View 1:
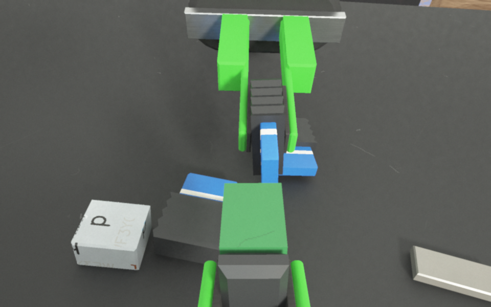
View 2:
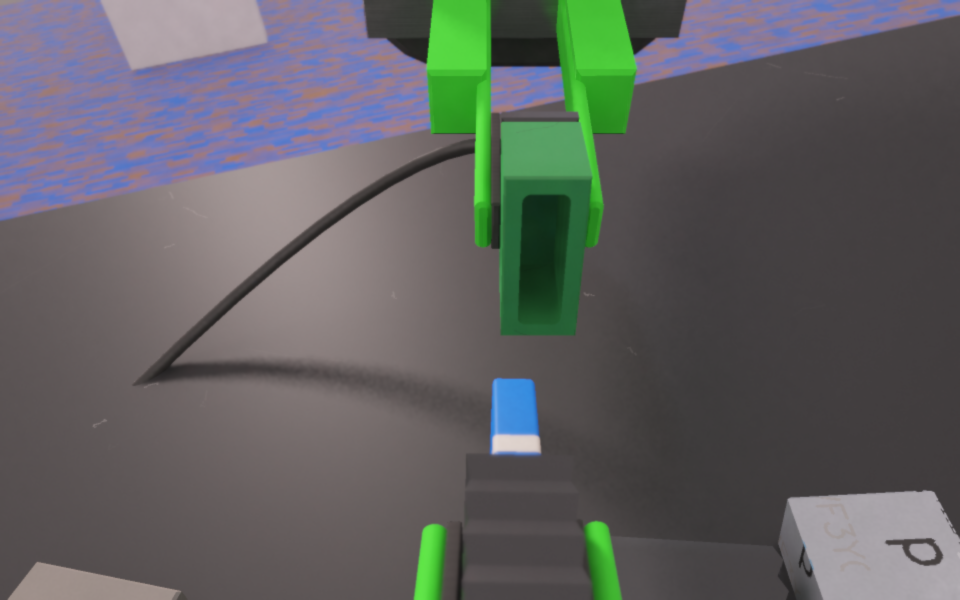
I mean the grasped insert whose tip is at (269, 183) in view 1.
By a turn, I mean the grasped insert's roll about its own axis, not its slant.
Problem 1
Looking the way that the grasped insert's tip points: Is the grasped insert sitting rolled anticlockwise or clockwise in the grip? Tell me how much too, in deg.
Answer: Clockwise, 4°
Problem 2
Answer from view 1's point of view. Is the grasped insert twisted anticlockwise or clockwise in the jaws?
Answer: Anticlockwise
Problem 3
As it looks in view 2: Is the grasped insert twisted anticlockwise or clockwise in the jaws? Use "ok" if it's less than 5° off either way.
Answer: ok
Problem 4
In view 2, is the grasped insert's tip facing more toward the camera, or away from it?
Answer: Away
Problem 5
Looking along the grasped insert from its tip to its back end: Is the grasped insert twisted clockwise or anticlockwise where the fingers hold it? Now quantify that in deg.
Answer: Anticlockwise, 4°
